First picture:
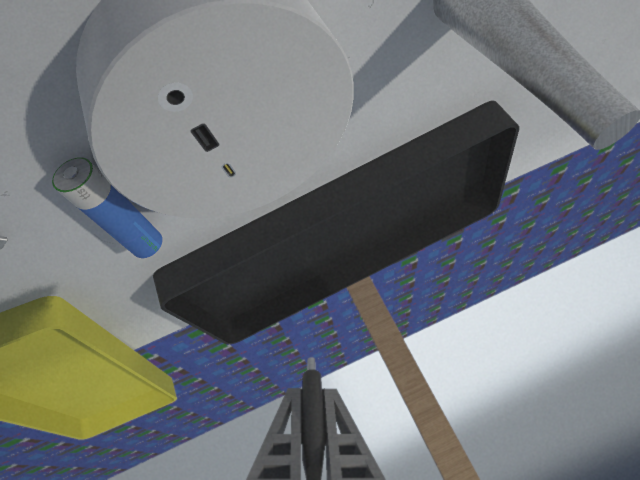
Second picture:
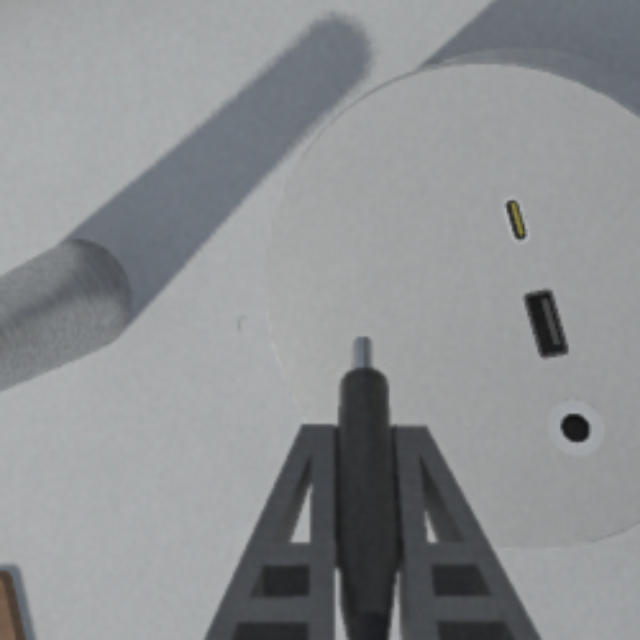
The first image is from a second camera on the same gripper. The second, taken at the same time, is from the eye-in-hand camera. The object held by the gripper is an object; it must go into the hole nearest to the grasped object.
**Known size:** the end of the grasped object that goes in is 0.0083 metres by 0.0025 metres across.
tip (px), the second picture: (361, 357)
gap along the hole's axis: 90.9 mm
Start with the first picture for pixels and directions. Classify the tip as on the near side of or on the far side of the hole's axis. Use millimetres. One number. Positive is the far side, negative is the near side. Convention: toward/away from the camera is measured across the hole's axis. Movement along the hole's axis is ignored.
2.3
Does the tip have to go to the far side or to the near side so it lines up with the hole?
near side
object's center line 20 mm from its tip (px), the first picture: (312, 417)
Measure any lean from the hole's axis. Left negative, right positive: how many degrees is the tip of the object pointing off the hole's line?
16°
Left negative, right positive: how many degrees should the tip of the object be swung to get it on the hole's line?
-16°
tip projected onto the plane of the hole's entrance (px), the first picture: (231, 173)
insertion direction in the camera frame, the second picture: [0.33, -0.07, 0.94]
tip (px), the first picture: (310, 365)
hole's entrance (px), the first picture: (229, 170)
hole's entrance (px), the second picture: (516, 220)
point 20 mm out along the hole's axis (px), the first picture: (243, 204)
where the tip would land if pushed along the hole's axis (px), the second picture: (513, 208)
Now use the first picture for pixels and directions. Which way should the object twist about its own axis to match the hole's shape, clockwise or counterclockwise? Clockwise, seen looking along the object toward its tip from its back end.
counterclockwise
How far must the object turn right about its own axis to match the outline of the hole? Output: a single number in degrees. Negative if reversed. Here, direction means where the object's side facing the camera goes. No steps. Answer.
-24
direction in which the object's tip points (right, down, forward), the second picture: [-0.04, -0.51, 0.86]
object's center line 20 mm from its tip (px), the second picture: (365, 489)
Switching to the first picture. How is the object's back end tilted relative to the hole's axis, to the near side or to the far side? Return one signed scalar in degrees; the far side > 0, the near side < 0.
-30
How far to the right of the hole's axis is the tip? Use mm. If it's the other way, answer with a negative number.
0.3
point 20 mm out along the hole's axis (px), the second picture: (493, 243)
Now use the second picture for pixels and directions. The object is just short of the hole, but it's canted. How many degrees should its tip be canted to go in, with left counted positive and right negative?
-19°
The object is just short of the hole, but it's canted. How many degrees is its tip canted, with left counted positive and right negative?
+19°
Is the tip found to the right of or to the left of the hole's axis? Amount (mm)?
0.6 mm left
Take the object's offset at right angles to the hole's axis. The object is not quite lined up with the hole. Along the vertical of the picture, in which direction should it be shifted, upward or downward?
Downward
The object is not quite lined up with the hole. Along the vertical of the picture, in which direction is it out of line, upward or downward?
Upward
